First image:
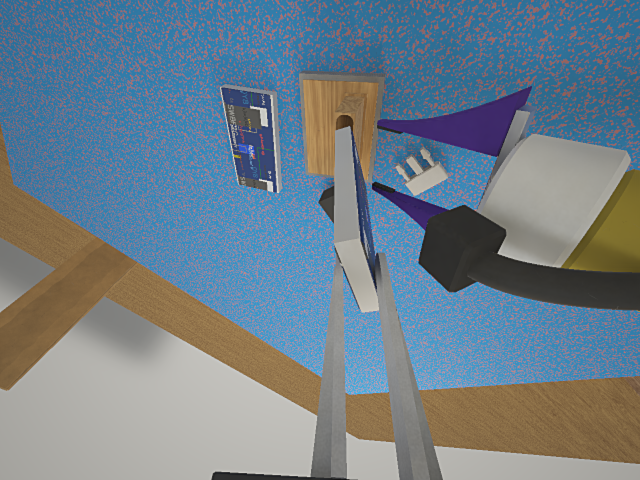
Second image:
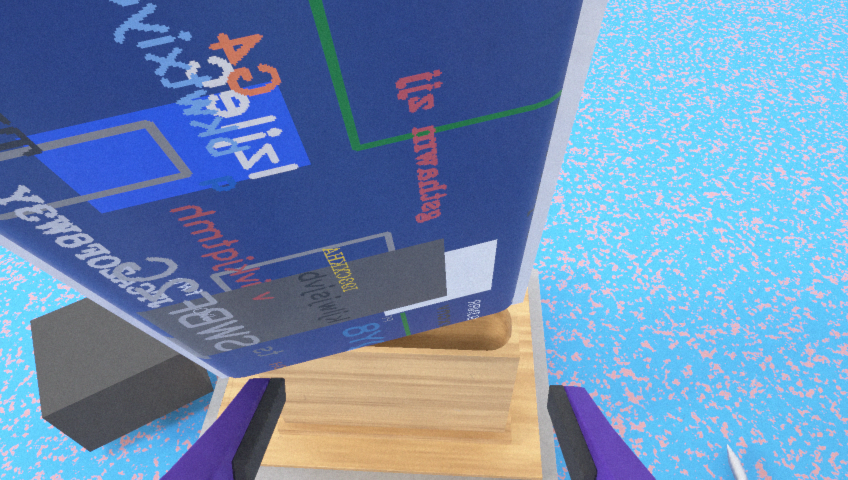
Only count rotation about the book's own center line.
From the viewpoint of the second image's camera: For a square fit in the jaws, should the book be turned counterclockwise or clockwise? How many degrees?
Clockwise, 16.5 deg
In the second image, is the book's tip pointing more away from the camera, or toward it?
Away
